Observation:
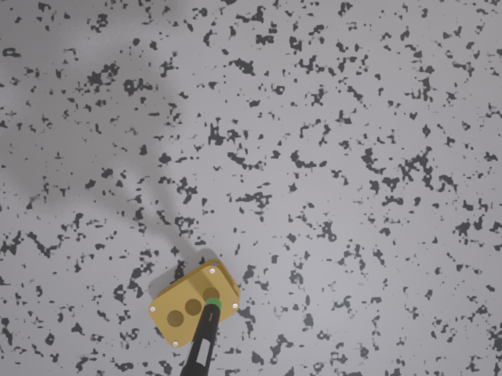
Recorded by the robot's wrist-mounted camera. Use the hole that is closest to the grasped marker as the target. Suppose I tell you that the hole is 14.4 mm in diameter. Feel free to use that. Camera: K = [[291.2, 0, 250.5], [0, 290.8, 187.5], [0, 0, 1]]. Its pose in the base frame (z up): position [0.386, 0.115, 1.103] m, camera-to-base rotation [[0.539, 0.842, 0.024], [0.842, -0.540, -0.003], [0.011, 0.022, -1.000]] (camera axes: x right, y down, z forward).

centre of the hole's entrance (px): (211, 295)
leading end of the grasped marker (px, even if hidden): (213, 305)
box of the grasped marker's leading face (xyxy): [206, 298, 220, 312]
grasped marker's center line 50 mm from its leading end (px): (204, 339)
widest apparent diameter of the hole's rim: 17 px
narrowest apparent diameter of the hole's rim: 17 px
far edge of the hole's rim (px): (208, 303)
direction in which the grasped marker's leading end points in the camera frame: [-0.01, -0.02, 1.00]
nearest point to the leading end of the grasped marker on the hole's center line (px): (209, 300)
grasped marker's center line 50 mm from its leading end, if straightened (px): (204, 339)
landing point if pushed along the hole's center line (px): (214, 300)

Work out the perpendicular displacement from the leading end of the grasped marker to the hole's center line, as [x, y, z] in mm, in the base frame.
[-5.0, -0.5, 0.0]

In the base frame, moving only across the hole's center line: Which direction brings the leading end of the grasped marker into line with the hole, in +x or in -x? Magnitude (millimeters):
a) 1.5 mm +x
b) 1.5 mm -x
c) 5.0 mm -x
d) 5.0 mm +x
c

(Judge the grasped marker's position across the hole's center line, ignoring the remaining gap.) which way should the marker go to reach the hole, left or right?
left

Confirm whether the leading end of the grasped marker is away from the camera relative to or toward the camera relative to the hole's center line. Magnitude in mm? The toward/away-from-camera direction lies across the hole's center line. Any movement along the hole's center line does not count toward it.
away, 2.9 mm

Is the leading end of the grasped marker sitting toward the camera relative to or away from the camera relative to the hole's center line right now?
away

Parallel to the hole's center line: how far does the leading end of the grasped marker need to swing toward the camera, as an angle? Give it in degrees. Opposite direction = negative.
0

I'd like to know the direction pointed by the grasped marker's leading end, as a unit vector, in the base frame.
[0.00, 0.00, -1.00]

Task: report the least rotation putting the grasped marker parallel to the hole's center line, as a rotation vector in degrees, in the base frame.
[0, 0, 0]

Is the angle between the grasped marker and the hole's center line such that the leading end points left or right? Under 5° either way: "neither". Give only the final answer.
neither
